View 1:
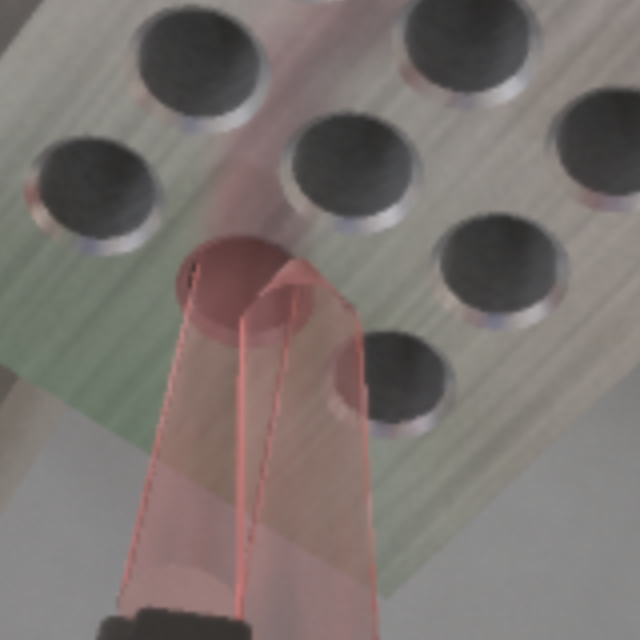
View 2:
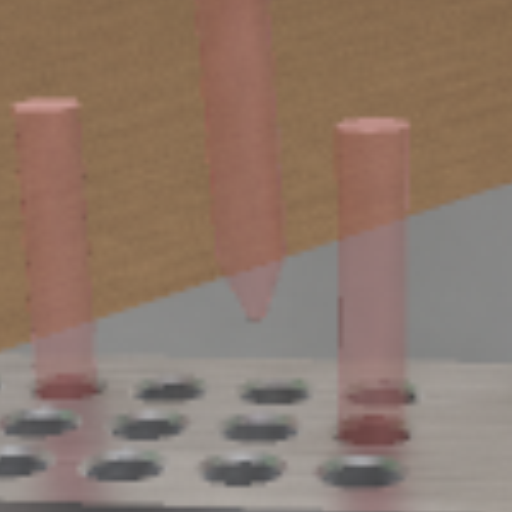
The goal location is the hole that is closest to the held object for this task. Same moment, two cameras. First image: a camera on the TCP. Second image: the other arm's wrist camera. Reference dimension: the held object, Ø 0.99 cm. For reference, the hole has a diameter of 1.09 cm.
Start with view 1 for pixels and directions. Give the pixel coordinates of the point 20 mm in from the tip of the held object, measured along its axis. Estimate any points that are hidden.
(302, 418)
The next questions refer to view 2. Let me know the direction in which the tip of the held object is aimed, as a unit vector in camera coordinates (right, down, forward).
[0.08, 0.95, 0.31]
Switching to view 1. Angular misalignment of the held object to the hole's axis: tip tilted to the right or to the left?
Left
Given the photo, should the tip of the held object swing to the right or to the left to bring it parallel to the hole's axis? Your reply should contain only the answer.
Right
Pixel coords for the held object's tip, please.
(299, 270)
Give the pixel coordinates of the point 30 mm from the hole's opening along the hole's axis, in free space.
(319, 374)
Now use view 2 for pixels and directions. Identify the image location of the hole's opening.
(259, 427)
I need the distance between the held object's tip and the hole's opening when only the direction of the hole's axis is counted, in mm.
17.7
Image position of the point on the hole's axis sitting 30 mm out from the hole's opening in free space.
(253, 227)
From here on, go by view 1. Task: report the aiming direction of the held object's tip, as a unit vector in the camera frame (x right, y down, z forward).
[0.00, -0.61, 0.79]
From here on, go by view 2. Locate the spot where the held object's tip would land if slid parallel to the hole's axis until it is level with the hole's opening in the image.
(259, 435)
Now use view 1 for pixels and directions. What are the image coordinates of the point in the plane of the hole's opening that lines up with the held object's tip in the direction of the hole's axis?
(319, 157)
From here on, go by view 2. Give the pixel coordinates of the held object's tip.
(256, 317)
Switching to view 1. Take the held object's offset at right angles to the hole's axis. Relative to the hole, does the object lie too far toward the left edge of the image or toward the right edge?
It lies too far toward the left edge.
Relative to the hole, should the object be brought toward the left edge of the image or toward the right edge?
It should be brought toward the right edge.
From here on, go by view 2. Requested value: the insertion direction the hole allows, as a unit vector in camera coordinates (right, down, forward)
[0.04, 0.91, 0.40]
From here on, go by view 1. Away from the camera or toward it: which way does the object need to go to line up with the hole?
away
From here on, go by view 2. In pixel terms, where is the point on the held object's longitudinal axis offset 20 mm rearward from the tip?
(245, 175)
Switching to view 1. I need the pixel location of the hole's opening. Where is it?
(351, 173)
